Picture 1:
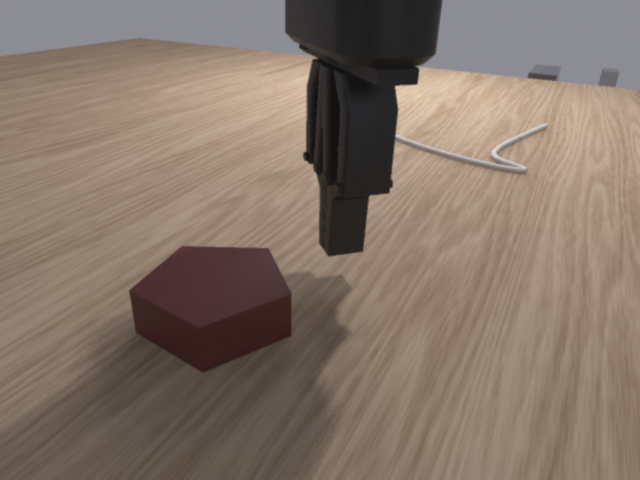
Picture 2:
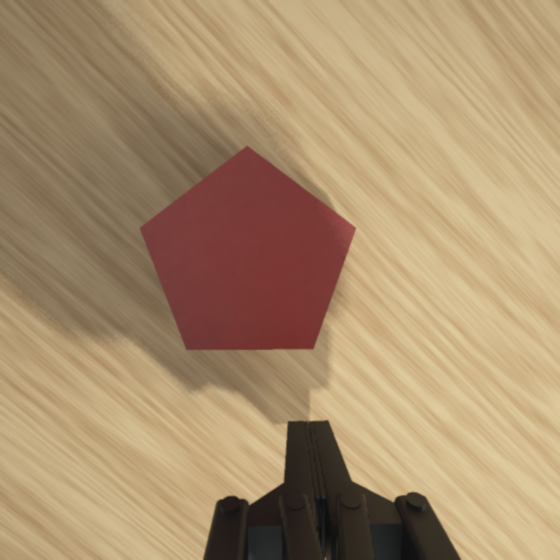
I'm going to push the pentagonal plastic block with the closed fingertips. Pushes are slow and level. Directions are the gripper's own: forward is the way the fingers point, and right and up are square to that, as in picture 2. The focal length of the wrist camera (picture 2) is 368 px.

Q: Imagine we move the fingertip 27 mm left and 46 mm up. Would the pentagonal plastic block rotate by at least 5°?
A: Yes.

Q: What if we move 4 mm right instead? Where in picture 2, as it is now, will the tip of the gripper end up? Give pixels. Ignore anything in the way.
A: [321, 444]

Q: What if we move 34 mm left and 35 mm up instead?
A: [203, 349]

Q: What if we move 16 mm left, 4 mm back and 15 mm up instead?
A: [260, 410]
